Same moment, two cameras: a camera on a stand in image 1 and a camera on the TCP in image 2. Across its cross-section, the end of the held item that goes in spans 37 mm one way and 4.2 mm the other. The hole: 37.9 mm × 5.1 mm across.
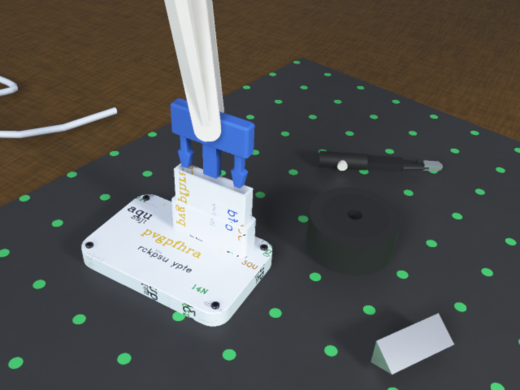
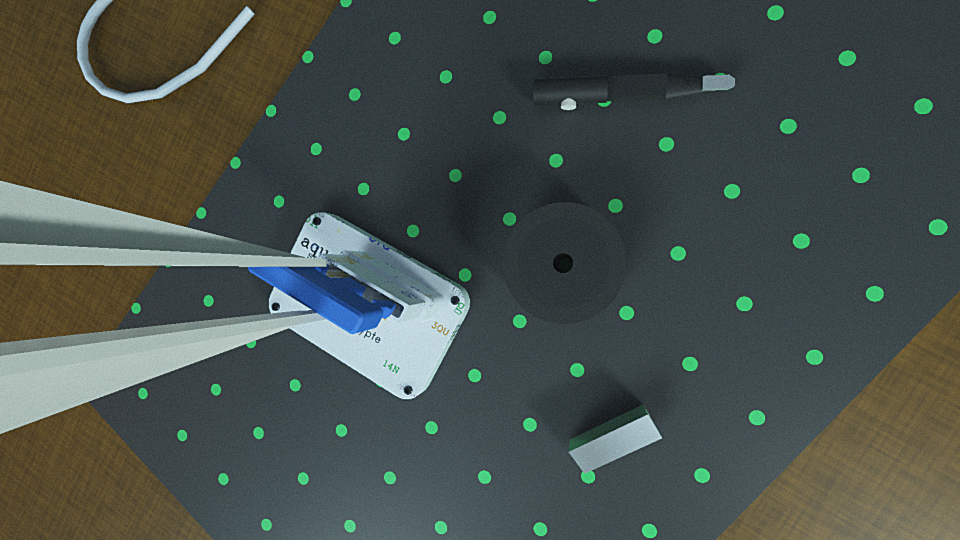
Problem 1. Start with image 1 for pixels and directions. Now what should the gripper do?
It's lined up and straight, so guide it straight in.

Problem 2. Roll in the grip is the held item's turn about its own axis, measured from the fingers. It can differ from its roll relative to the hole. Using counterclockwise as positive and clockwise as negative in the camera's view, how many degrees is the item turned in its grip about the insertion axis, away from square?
-28°
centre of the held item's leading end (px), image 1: [212, 175]
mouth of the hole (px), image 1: [212, 178]
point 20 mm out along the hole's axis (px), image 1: [212, 143]
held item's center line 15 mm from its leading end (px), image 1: [212, 148]
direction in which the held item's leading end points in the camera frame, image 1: [-0.04, 0.79, 0.62]
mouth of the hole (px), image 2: [359, 287]
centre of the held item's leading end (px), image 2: [355, 287]
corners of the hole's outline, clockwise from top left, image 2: [321, 257], [405, 306], [398, 319], [315, 269]
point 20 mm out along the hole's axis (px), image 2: [330, 289]
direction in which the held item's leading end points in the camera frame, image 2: [0.22, 0.00, 0.98]
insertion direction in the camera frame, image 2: [0.22, 0.00, 0.98]
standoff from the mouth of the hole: 2 mm
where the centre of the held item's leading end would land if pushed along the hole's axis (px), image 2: [358, 287]
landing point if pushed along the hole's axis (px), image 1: [212, 178]
